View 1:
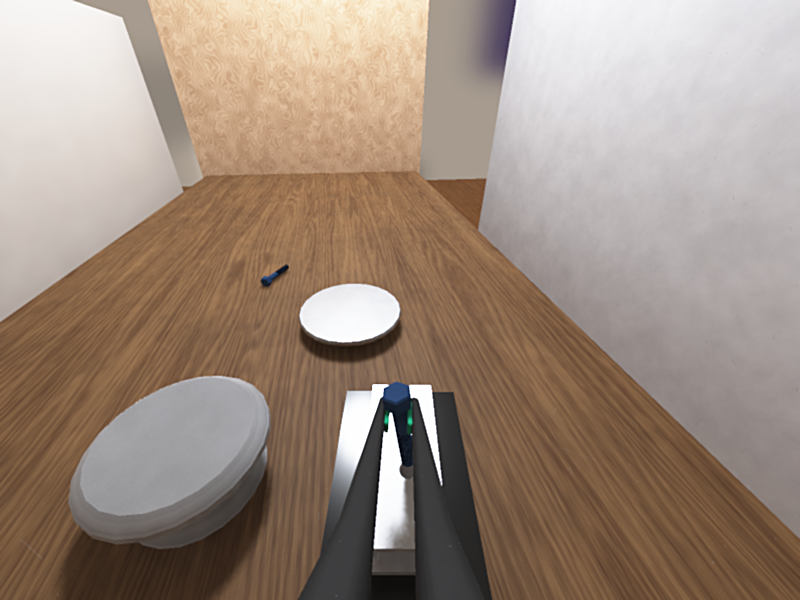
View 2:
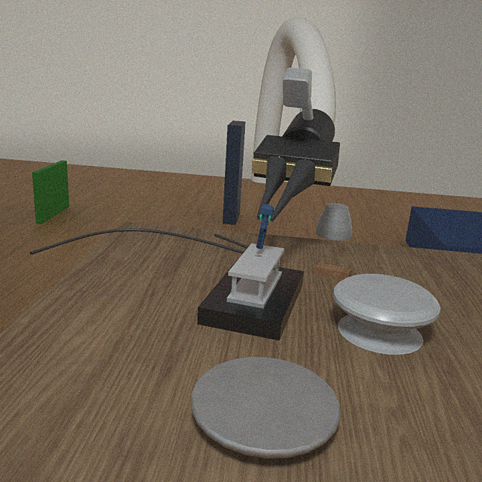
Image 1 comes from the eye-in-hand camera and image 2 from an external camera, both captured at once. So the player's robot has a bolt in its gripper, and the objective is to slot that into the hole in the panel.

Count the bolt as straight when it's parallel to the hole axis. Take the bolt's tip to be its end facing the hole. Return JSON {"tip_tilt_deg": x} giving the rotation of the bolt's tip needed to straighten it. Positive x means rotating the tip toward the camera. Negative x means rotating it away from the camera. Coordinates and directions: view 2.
{"tip_tilt_deg": 6}
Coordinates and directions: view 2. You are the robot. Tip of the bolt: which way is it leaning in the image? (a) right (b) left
b
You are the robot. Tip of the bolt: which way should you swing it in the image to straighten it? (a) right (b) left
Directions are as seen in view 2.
a
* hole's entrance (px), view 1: (407, 469)
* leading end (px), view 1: (408, 460)
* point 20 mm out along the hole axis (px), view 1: (409, 449)
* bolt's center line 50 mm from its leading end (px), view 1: (396, 393)
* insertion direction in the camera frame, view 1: [-0.02, 0.83, 0.56]
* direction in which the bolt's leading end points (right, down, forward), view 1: [0.13, 0.86, 0.50]
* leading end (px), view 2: (259, 247)
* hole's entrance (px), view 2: (258, 255)
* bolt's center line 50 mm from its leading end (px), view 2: (268, 207)
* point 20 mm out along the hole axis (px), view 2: (259, 238)
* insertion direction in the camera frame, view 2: [-0.06, 0.94, 0.33]
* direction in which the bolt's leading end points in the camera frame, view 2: [-0.18, 0.89, 0.43]
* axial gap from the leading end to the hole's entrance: 9 mm
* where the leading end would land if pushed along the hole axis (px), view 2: (258, 255)
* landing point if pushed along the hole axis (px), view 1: (407, 469)
